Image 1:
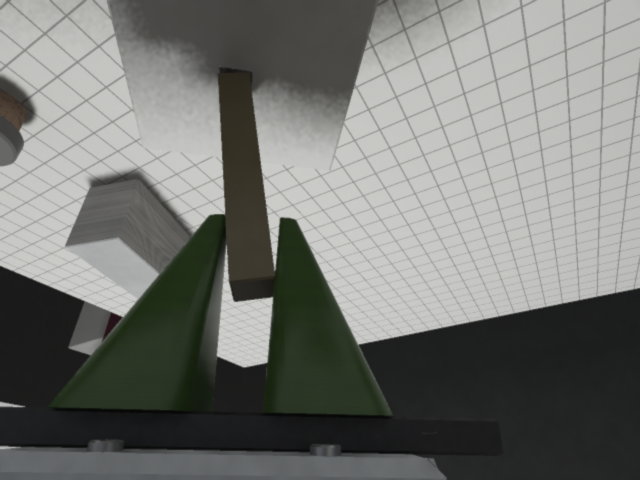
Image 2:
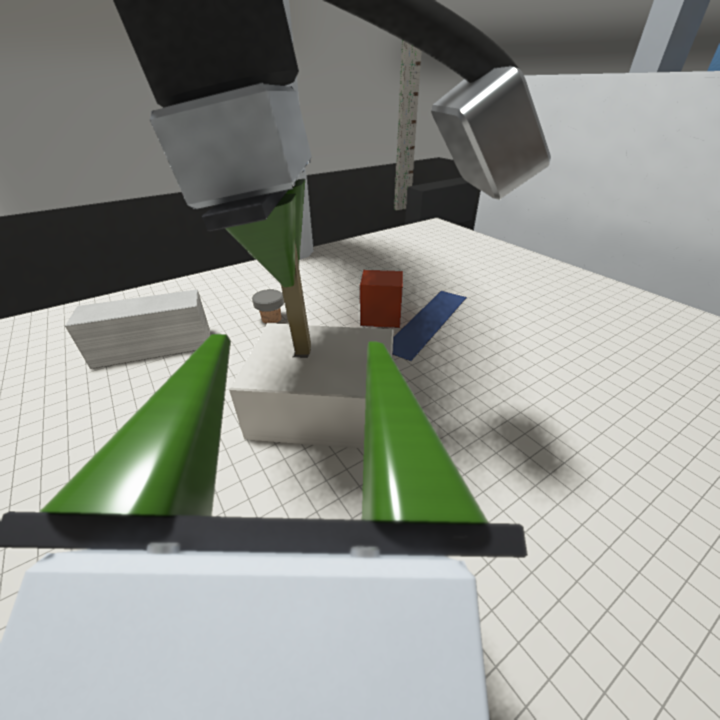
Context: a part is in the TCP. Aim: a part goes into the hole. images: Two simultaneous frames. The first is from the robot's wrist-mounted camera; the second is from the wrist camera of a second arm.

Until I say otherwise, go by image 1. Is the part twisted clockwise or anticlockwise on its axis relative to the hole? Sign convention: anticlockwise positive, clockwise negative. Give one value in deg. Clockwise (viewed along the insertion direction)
6
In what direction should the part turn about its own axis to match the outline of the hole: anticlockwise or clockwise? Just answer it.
Clockwise
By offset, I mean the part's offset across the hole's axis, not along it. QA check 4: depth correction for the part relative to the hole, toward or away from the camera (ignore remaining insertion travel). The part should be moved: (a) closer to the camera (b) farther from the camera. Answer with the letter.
b
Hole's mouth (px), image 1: (235, 83)
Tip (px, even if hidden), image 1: (235, 85)
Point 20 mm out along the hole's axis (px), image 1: (228, 123)
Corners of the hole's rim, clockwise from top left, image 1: (219, 67), (252, 72), (250, 99), (220, 94)
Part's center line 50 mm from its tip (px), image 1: (246, 205)
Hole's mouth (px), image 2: (301, 352)
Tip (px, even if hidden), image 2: (303, 349)
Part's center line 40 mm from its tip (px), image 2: (294, 300)
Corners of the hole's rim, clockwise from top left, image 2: (296, 348), (311, 348), (307, 357), (292, 357)
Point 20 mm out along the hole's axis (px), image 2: (298, 327)
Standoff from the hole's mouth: 2.7 mm
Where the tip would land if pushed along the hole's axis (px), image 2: (303, 353)
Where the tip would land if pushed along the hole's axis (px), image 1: (236, 80)
